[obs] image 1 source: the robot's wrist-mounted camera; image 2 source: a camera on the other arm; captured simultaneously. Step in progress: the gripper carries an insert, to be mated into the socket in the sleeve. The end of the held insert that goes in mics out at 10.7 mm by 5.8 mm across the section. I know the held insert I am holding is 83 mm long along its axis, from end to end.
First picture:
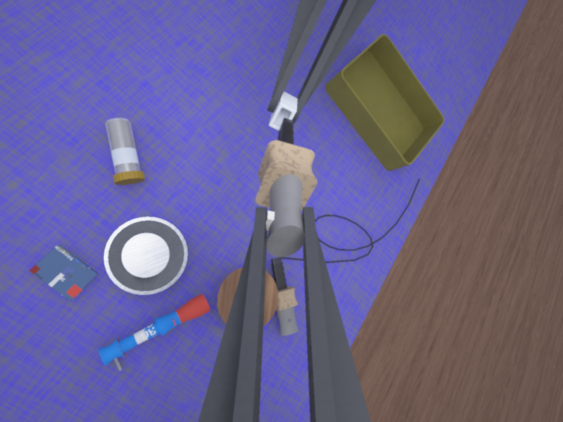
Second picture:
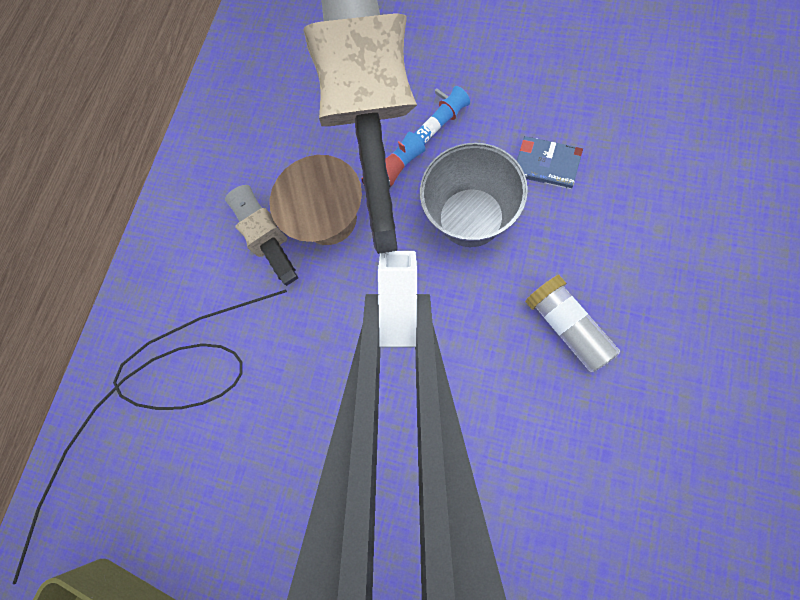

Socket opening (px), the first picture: (282, 118)
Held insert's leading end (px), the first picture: (285, 126)
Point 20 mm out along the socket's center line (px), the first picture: (280, 132)
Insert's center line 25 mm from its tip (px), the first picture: (285, 152)
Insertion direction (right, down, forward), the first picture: [0.06, -0.59, 0.81]
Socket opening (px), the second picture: (397, 259)
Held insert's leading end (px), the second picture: (385, 249)
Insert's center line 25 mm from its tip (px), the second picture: (372, 156)
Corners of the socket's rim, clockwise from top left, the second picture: (386, 253), (408, 253), (409, 266), (385, 266)
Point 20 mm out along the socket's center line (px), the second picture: (397, 186)
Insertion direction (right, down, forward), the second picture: [0.00, 0.91, 0.42]
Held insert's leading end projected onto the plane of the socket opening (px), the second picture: (385, 256)
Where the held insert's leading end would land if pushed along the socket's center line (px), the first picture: (285, 124)

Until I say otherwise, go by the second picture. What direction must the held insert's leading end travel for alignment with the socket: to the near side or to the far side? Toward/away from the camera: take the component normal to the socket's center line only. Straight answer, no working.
Near side

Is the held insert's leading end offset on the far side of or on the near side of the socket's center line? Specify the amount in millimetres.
2 mm to the far side

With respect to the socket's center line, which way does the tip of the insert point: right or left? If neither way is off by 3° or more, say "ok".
Right

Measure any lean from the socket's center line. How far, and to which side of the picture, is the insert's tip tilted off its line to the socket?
7.6° to the right

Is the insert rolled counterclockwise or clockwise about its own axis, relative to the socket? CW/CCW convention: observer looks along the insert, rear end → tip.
Counterclockwise

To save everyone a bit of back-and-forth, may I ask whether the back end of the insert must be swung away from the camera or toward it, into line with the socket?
Toward

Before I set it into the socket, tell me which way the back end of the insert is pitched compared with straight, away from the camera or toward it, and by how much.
Away from the camera by 8.7°

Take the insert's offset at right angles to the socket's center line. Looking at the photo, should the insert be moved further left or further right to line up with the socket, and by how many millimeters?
Further right, 3 mm

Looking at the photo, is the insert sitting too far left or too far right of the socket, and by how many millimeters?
Too far left, 3 mm

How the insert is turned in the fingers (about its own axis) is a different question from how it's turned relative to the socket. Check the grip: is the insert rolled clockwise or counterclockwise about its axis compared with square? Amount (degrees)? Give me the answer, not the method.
18.8° clockwise

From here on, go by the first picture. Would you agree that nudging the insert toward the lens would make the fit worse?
No

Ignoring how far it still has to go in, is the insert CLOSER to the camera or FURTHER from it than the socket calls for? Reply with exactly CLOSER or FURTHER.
FURTHER
